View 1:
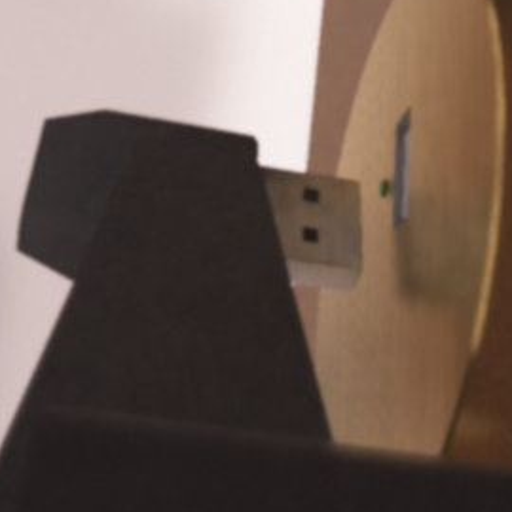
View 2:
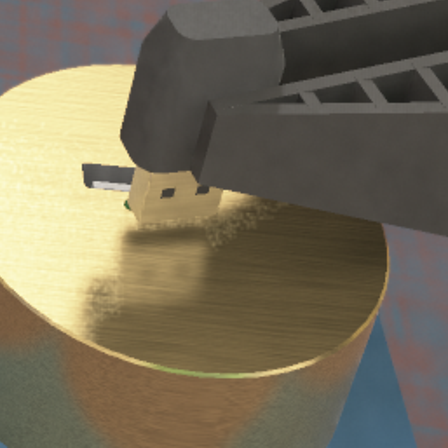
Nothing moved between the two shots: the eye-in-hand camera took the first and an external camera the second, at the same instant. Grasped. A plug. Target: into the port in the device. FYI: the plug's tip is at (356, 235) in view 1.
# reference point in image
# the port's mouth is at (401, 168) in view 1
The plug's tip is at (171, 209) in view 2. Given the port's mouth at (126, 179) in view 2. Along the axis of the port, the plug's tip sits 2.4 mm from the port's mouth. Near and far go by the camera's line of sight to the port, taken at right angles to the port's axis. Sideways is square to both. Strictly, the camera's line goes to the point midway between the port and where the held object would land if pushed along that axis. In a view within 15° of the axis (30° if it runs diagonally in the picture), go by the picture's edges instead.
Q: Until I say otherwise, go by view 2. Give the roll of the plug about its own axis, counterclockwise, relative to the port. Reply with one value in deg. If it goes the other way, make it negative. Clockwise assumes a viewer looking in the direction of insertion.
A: 15
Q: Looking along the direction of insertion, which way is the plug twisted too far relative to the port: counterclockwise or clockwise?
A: counterclockwise
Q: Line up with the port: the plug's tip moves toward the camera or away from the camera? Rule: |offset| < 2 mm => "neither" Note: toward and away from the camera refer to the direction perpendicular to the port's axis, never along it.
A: Away
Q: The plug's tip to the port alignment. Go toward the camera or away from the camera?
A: Away
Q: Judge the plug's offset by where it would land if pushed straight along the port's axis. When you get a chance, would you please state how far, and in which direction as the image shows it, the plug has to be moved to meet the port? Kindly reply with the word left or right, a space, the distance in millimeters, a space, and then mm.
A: left 7.1 mm
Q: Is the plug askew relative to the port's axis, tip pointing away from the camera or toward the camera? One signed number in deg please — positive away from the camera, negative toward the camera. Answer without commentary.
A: 0
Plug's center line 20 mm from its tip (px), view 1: (174, 206)
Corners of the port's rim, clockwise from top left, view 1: (410, 103), (407, 216), (391, 234), (395, 125)
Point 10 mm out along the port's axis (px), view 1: (309, 152)
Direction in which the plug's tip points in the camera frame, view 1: [0.97, 0.18, 0.14]
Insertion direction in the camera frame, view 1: [0.97, 0.18, 0.14]
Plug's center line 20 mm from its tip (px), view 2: (199, 103)
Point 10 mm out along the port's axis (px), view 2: (139, 128)
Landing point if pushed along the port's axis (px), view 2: (168, 221)
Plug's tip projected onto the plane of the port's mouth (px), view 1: (378, 238)
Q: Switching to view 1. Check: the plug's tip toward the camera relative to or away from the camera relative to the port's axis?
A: Away
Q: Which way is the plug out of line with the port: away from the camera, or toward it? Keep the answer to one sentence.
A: It is out of line away from the camera.
